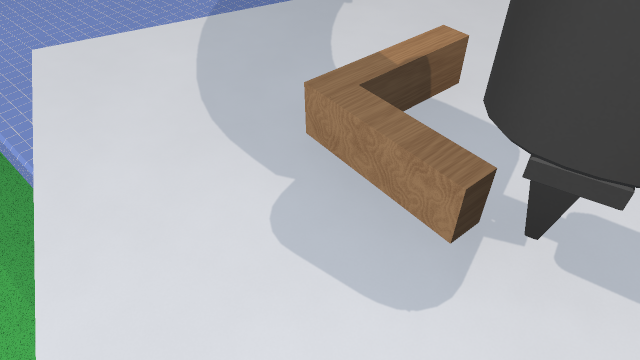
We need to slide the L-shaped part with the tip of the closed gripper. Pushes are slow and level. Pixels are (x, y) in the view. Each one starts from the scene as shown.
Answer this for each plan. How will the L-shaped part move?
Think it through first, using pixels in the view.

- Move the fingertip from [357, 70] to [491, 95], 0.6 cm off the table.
Center of mass: [394, 111]
Looking along the push, its line passes 4.7 cm left of the center of mass.
Pushing on the left turns it clockwise.
Answer: It slides, and turns clockwise by about 35° (seen from above).

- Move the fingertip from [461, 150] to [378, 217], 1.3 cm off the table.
Center of mass: [394, 111]
Looking along the push, its line passes 3.9 cm left of the center of mass.
Pushing on the left turns it clockwise.
Answer: It slides, and turns clockwise by about 35° (seen from above).

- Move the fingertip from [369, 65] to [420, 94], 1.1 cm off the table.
Center of mass: [394, 111]
Looking along the push, its line passes 2.7 cm left of the center of mass.
Pushing on the left turns it clockwise.
Answer: It slides, and turns clockwise by about 20° (seen from above).

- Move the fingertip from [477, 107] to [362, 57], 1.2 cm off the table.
Center of mass: [394, 111]
Looking along the push, its line passes 3.5 cm right of the center of mass.
Pushing on the right turns it counterclockwise.
Answer: It slides, and turns counterclockwise by about 40° (seen from above).

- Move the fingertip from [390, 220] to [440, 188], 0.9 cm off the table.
Center of mass: [394, 111]
Looking along the push, its line passes 4.7 cm right of the center of mass.
Pushing on the right turns it counterclockwise.
Answer: It slides, and turns counterclockwise by about 15° (seen from above).
